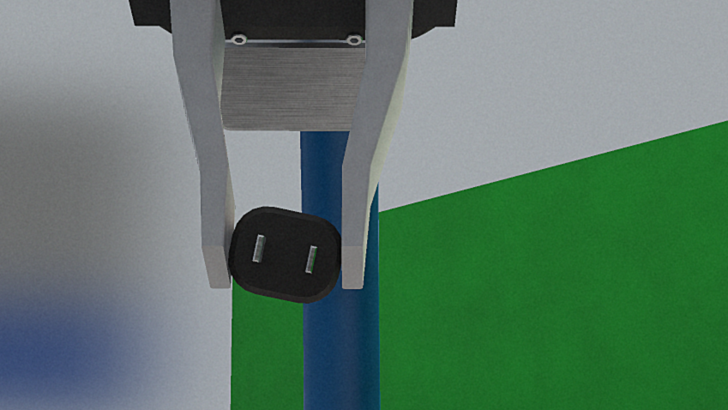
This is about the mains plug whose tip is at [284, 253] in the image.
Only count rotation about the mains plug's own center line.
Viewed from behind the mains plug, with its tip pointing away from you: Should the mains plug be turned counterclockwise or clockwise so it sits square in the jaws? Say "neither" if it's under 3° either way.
clockwise
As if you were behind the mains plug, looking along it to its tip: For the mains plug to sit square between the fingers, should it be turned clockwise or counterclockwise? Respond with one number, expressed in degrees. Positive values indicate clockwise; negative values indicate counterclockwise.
12
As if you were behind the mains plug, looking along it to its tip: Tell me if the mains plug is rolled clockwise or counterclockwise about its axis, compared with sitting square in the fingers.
counterclockwise
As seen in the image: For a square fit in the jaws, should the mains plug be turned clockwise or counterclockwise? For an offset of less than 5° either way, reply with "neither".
counterclockwise
